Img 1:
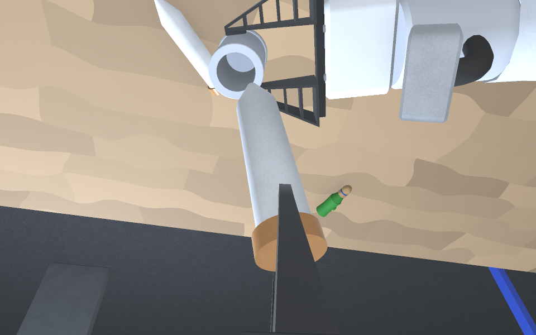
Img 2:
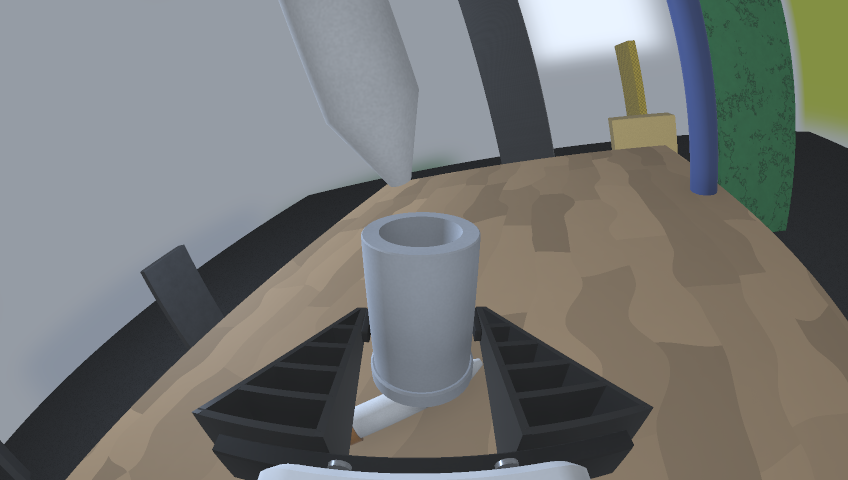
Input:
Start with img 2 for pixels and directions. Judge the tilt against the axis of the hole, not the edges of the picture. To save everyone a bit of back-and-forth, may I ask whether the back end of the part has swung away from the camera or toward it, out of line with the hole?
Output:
Toward
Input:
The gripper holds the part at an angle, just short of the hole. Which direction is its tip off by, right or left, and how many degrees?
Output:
Right, 17 degrees
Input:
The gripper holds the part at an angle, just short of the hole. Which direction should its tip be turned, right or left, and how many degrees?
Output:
Left, 17 degrees
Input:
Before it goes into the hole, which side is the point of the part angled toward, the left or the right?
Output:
It's angled toward the right.
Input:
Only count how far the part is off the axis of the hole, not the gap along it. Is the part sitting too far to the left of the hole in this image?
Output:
Yes
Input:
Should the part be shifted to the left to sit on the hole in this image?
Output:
No
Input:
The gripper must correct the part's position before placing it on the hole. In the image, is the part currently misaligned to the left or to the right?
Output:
To the left
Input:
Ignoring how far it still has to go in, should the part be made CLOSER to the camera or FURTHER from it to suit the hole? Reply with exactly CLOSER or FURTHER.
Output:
FURTHER
